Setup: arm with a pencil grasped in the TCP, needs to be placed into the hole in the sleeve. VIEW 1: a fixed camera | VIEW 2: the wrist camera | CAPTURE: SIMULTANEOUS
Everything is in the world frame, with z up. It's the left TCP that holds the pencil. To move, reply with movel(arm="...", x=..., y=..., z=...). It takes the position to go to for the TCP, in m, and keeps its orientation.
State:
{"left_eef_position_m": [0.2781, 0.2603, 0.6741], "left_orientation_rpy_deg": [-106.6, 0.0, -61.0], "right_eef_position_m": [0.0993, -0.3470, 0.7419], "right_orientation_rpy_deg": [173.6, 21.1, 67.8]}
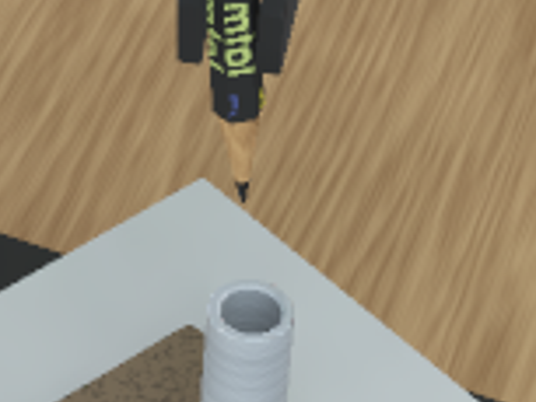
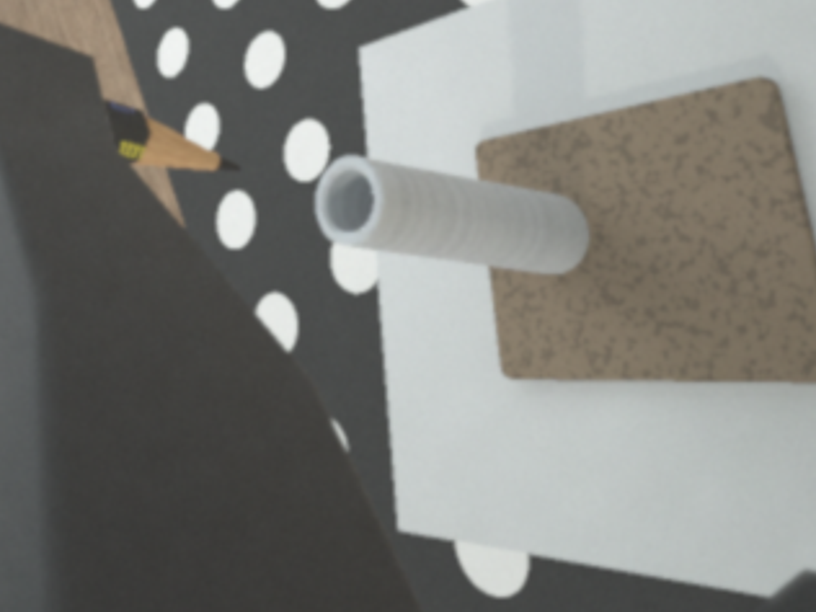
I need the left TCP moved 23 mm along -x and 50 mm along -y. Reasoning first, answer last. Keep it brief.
Now at [0.2781, 0.2603, 0.6741]
Move by [-0.0230, -0.0500, 0.0000]
x: 0.2781 - 0.0230 = 0.2551
y: 0.2603 - 0.0500 = 0.2103
z: 0.6741 + 0.0000 = 0.6741
Answer: movel(arm="left", x=0.2551, y=0.2103, z=0.6741)
